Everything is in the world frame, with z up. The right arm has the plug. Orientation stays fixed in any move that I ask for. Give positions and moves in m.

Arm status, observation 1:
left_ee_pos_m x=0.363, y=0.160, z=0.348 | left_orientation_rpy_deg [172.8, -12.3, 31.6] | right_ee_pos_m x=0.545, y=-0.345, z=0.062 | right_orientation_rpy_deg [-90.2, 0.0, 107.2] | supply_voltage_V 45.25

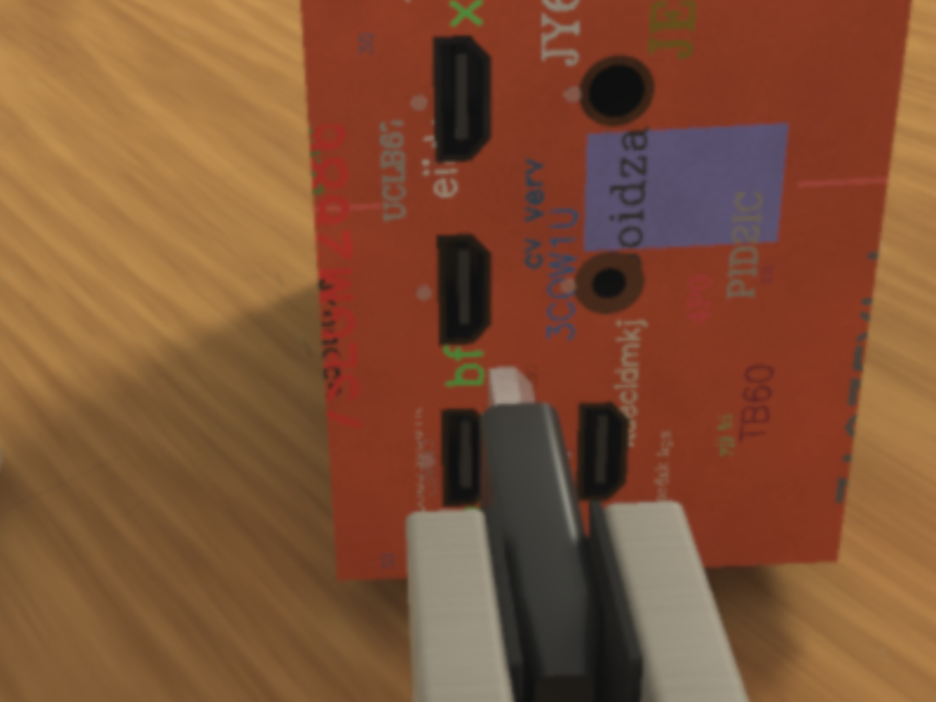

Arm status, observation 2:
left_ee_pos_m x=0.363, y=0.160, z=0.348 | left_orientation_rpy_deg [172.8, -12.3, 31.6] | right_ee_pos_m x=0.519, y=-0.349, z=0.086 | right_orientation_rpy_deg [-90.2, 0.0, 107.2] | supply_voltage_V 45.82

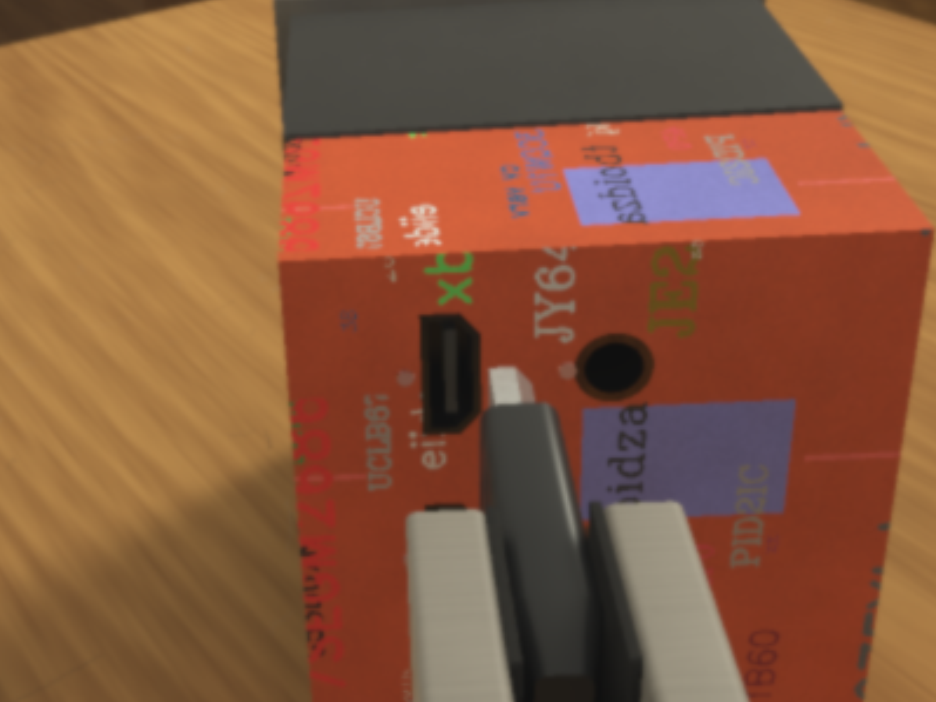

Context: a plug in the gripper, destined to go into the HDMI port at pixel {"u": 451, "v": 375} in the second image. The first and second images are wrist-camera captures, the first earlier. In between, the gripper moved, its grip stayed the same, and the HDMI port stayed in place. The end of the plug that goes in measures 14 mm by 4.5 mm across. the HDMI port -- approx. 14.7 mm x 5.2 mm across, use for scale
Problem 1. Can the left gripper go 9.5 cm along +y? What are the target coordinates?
x=0.363, y=0.255, z=0.348
